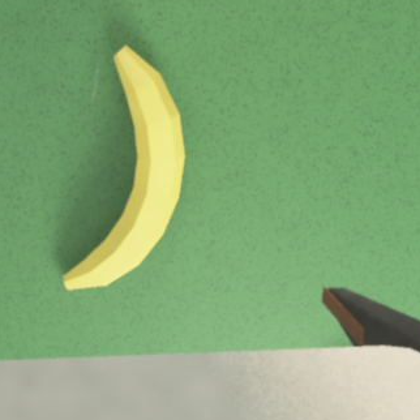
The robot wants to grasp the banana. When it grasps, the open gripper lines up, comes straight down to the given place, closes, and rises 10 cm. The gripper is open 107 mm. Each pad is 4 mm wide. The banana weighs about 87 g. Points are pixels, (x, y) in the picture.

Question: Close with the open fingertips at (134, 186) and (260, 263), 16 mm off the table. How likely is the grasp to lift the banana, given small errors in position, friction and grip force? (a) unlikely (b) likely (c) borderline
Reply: c
